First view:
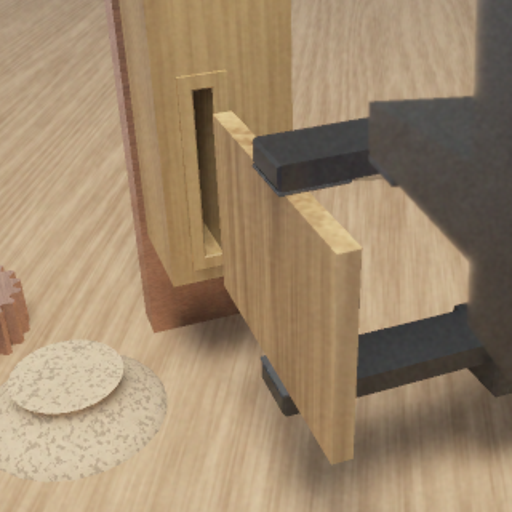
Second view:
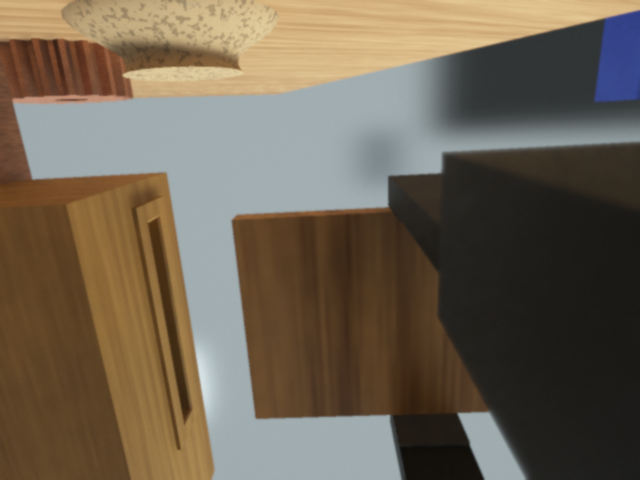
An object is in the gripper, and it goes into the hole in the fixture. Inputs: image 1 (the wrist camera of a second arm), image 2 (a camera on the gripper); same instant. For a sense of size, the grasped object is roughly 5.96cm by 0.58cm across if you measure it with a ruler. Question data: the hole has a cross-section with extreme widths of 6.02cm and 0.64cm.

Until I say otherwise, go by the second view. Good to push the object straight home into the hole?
Yes. It's lined up and straight, so slide it straight in.

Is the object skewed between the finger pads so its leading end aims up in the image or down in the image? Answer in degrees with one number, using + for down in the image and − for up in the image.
0
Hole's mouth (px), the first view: (209, 177)
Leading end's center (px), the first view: (227, 203)
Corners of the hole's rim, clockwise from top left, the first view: (192, 91), (212, 88), (223, 252), (206, 256)
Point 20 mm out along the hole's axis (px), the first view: (227, 202)
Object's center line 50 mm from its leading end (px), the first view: (286, 284)
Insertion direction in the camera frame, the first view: [-0.32, -0.49, 0.82]
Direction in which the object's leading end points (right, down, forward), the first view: [-0.32, -0.49, 0.81]
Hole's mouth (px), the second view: (172, 325)
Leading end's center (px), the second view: (246, 322)
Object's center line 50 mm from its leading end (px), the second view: (428, 314)
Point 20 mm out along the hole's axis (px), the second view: (243, 322)
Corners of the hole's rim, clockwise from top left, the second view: (148, 223), (159, 217), (191, 408), (184, 423)
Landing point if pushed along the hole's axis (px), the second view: (172, 324)
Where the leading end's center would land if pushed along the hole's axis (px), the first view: (208, 177)
